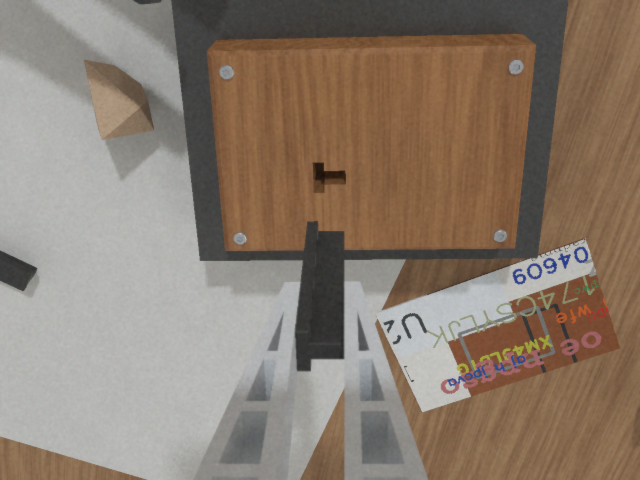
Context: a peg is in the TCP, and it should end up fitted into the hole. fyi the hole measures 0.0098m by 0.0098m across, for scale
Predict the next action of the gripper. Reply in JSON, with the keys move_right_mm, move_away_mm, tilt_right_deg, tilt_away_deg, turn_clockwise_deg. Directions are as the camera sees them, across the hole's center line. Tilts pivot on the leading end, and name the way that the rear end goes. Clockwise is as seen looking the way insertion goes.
{"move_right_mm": 0.0, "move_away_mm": -0.3, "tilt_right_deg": 0, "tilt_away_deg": 0, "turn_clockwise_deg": 0}
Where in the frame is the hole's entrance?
(329, 177)
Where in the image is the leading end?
(326, 237)
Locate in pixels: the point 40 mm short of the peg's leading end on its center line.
(321, 323)
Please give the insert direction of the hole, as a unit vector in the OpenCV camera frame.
[0.03, -0.43, 0.90]
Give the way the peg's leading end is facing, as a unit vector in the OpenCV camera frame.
[0.03, -0.43, 0.90]
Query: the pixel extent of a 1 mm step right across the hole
3.3
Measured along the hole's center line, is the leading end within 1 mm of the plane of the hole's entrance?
no
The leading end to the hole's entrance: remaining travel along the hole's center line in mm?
40.9 mm
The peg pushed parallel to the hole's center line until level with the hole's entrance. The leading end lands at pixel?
(329, 178)
